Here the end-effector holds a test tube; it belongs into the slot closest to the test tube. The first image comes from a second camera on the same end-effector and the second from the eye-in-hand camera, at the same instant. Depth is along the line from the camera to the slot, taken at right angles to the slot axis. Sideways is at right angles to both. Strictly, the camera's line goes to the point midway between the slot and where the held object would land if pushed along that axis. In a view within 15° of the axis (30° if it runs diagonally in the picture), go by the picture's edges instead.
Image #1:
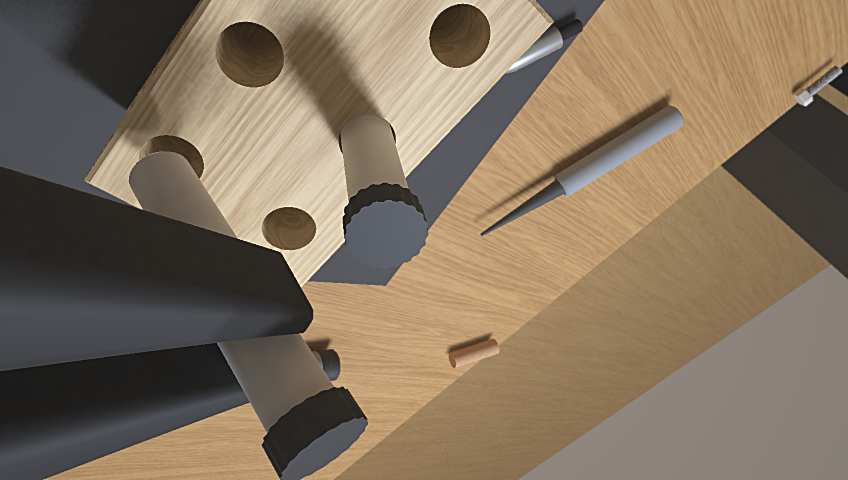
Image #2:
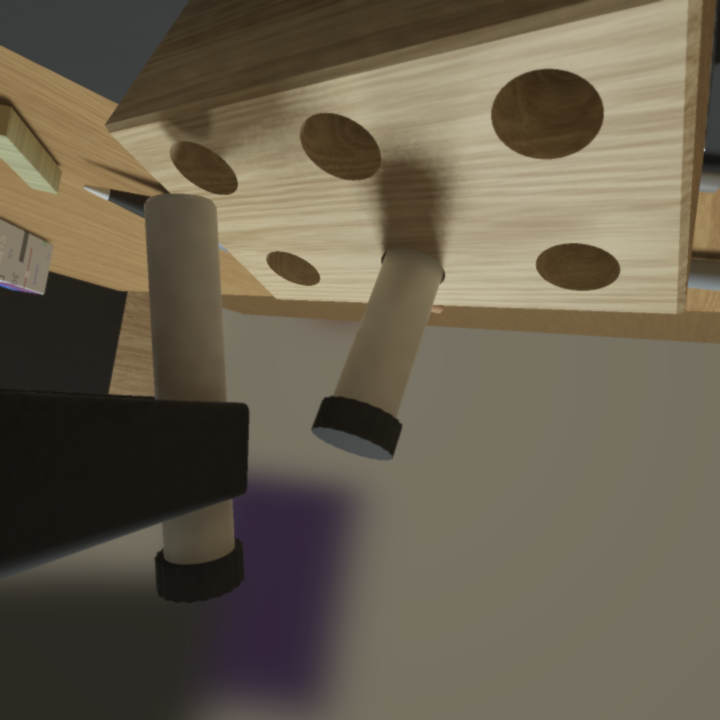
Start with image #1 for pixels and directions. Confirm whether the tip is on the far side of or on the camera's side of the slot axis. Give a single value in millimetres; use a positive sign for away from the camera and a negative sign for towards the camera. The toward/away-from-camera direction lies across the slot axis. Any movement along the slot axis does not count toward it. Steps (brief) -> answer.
Image #1: tip at (158, 172), slot at (171, 162)
Image #2: tip at (181, 202), slot at (204, 169)
Let g be the gap along the axis, d the offset away from image #1's camera, and s the offset to the right in image #1
s ≈ -1.8 mm
In image #1 it looks 3.3 mm out along the axis: 0.52 g + 0.86 d + 0.01 s = 3.3
In image #2 it looks 7.8 mm out along the axis: 0.85 g + 0.49 d + 0.17 s = 7.8
Solving: g = 11.2 mm, d = -2.9 mm
=> -2.9
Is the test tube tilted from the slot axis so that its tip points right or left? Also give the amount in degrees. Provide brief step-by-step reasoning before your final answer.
Tip at (158, 172)
50 mm back along its center line: (256, 334)
If it were straight, that would be at (94, 326)
The difference has a component of 157.1 px right
At about 5.99 px/mm, that's 157.1 / 5.99 = 26.2 mm
Its tail end leans asin(26.2 / 50) = 32° that way, so its tip points left
=> left, 32°
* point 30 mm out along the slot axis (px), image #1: (145, 231)
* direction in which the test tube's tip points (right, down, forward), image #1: [-0.59, -0.67, 0.44]
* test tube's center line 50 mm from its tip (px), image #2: (194, 452)
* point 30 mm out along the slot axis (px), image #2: (137, 287)
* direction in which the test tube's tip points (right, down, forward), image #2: [-0.04, -1.00, -0.03]
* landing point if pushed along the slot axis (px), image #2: (204, 160)
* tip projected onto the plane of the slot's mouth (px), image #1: (168, 150)
